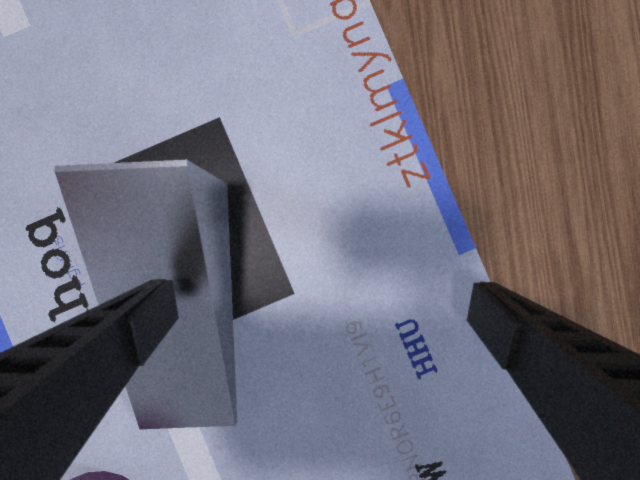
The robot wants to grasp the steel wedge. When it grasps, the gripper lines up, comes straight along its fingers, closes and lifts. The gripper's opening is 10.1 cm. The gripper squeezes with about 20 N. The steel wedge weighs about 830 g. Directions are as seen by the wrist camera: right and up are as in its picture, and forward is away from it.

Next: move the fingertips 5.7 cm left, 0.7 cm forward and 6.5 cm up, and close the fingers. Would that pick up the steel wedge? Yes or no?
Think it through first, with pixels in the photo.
Open fingertips: (29, 119) and (303, 120)
Their height above the table: 2.8 cm
Way in: clear.
Between the pads: nothing. They close 0.5 cm to the side of it.
Answer: No

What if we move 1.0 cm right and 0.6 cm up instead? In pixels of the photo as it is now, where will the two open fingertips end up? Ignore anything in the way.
(206, 280) and (499, 283)

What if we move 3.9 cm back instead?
(95, 332) and (554, 336)

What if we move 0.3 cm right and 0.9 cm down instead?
(184, 324) and (477, 326)
